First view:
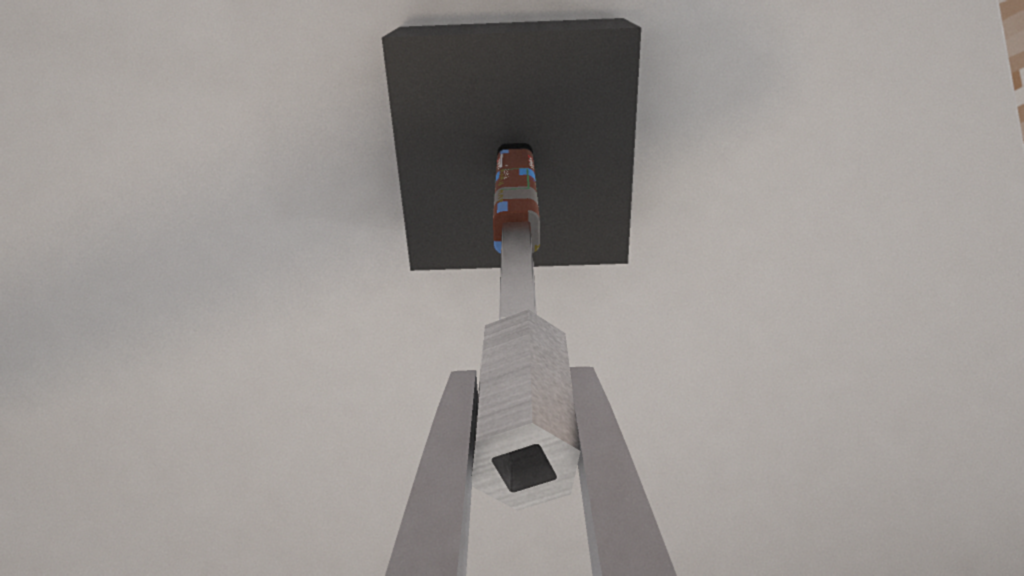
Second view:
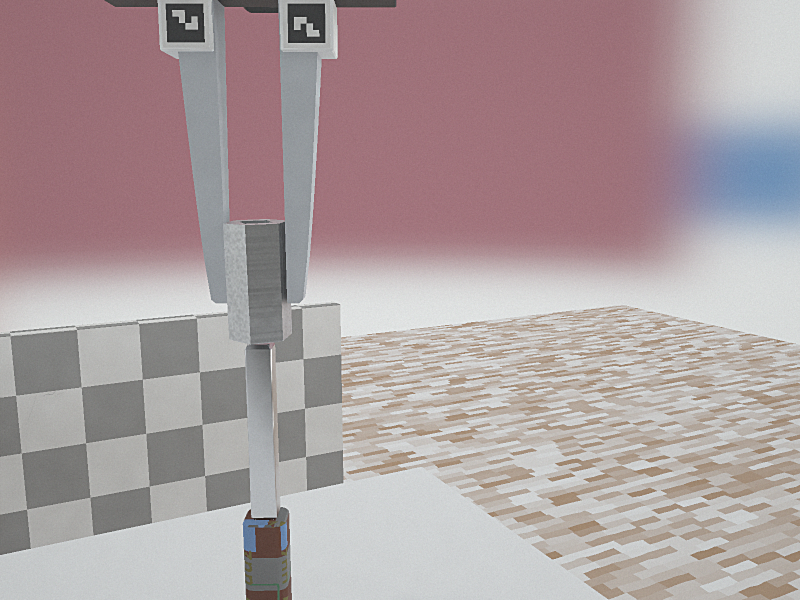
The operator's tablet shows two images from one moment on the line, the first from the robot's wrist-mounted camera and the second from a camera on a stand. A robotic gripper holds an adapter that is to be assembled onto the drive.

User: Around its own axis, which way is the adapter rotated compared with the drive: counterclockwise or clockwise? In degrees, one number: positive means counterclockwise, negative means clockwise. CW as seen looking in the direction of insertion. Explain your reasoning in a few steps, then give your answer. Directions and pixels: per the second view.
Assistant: Across its leading end, its midline runs from [231, 339] to [290, 334]
Matched to the drive, that would run from [231, 337] to [290, 336]
So it's rolled about 21° counterclockwise
Answer: +21
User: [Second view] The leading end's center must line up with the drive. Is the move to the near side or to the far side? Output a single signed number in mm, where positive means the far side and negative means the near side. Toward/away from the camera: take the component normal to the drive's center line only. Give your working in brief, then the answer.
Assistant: The second view: leading end at [261, 336], drive at [259, 342]
The first view: leading end at [522, 347], drive at [518, 336]
Let g be the gap along the axis, d the offset away from the second view's camera, and s the offset to the right in the second view
s ≈ 0.5 mm
In the second view it looks 1.9 mm out along the axis: 0.97 g + 0.23 d = 1.9
In the first view it looks 2.8 mm out along the axis: 0.53 g - 0.83 d - 0.16 s = 2.8
Solving: g = 2.4 mm, d = -1.9 mm
Answer: +1.9
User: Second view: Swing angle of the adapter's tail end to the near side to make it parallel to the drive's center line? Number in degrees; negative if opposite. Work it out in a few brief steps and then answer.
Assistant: If it were straight, the adapter would be seen about 77° from end-on
It's seen about 76° from end-on
Its tail end leans 77 - 76 = 1° to the near side, so its leading end points to the far side
Answer: -1
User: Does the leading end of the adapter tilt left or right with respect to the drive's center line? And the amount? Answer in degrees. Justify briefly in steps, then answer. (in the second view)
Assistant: Leading end at [261, 336]
30 mm back along its center line: [257, 252]
If it were straight, that would be at [258, 252]
The difference has a component of 0.8 px left
At about 2.94 px/mm, that's 0.8 / 2.94 = 0.3 mm
Its tail end leans asin(0.3 / 30) = 1° that way, so its leading end points right
Answer: Right, 1 degree
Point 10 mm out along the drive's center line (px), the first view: [518, 359]
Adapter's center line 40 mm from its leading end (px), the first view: [524, 466]
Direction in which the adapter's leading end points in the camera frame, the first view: [0.01, -0.49, 0.87]
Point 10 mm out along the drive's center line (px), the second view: [258, 314]
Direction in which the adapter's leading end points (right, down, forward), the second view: [0.01, 0.98, 0.20]
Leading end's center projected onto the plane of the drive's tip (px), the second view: [261, 343]
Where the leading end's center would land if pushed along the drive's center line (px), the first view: [522, 342]
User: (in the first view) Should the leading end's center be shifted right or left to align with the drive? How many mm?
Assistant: Left, 0.9 mm
